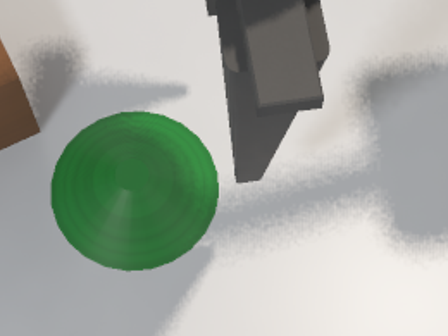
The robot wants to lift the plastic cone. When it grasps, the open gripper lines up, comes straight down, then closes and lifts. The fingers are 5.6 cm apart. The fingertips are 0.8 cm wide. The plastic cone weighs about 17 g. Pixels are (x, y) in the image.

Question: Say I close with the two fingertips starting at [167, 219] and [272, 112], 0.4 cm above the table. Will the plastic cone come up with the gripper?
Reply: No
